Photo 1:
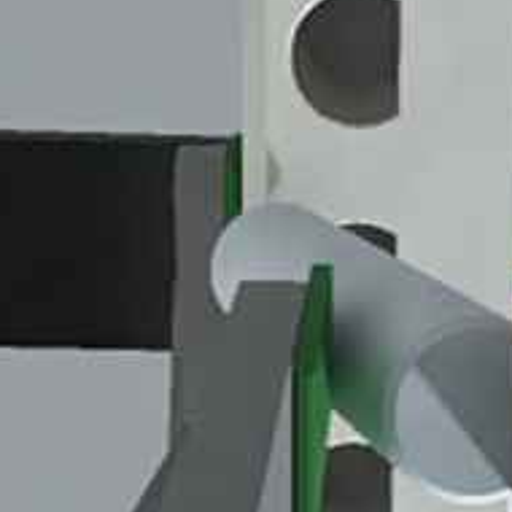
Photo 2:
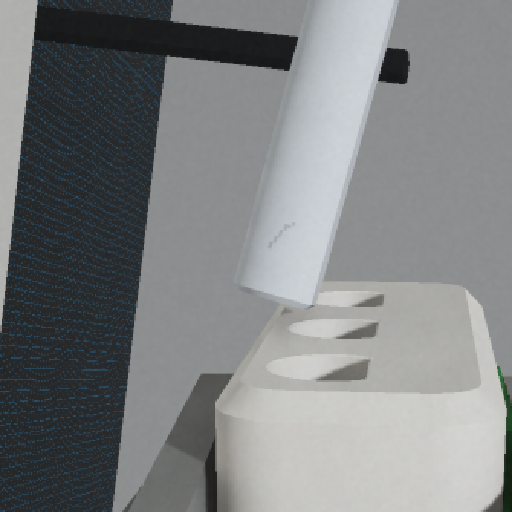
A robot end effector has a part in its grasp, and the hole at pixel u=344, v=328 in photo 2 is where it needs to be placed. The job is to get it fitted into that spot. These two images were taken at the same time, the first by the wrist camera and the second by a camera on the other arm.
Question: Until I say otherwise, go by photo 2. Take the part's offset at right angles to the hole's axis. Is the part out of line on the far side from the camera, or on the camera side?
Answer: On the far side from the camera, 2.9 mm.
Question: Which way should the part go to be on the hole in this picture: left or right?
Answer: right
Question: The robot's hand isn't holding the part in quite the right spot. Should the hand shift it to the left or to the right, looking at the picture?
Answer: It should shift it to the right.
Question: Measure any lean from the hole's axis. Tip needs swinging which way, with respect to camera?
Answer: Away from the camera.
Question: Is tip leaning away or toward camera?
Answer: toward
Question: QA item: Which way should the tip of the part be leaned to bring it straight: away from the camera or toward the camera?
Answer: The tip should be leaned 8° away from the camera.
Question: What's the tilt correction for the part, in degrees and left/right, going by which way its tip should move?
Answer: 15° right
